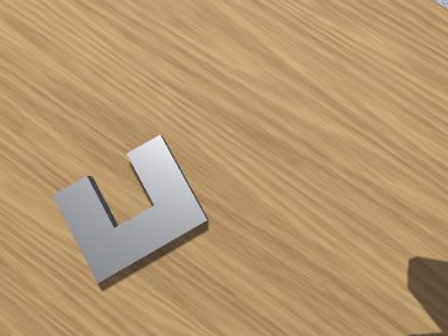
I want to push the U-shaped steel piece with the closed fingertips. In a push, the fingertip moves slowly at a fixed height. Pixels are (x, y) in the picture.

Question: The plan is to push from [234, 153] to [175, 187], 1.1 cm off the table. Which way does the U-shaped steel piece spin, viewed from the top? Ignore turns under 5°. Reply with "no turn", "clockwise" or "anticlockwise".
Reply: no turn
